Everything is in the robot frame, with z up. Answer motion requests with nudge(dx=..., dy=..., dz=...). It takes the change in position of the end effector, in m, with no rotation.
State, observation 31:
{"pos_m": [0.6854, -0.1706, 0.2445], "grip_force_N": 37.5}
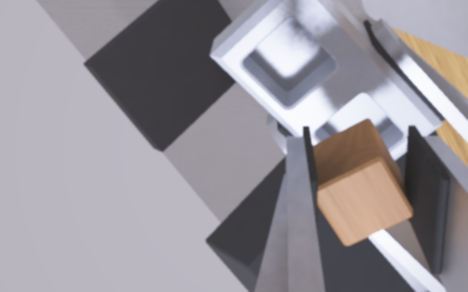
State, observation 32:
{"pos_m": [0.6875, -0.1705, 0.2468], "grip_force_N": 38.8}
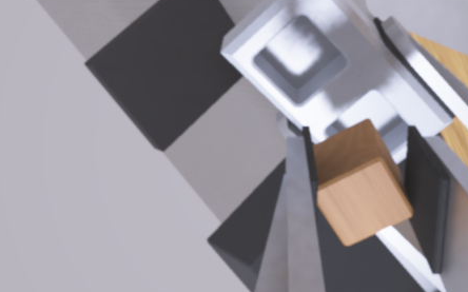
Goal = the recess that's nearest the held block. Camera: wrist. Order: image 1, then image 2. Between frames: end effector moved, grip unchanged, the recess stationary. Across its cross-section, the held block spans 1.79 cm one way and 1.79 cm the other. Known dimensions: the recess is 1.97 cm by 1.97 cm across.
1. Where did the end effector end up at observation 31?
[0.6854, -0.1706, 0.2445]
